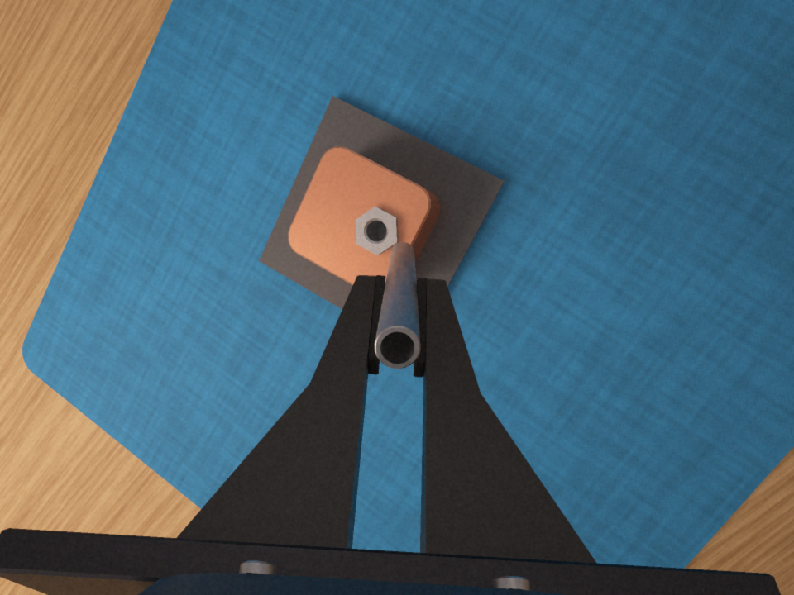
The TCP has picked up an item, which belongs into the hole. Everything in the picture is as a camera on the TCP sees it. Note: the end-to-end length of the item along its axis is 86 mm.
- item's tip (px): (402, 253)
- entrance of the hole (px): (376, 230)
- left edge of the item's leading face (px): (391, 253)
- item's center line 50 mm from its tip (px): (400, 292)
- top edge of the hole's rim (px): (375, 220)
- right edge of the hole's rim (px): (386, 230)
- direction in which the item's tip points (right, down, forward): [0.02, -0.27, 0.96]
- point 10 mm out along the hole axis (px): (368, 230)
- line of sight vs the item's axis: 10.7°
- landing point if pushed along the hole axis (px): (416, 252)
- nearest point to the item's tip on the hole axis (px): (356, 228)

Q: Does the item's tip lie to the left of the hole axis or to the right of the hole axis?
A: right

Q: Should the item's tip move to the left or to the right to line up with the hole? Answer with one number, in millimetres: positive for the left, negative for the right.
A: 16.3

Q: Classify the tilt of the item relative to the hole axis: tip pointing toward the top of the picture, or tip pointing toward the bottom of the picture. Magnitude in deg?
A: up, 10.1°

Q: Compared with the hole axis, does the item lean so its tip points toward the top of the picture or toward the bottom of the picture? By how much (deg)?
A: up, 10.1°

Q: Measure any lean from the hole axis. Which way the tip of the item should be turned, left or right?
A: It should be turned to the right.

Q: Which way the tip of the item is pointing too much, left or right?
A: It points too much to the left.

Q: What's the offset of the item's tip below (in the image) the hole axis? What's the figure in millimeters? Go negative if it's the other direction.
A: 8.5

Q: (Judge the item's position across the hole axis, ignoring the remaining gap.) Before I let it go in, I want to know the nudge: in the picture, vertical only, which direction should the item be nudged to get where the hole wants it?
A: Up
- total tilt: 16.4°
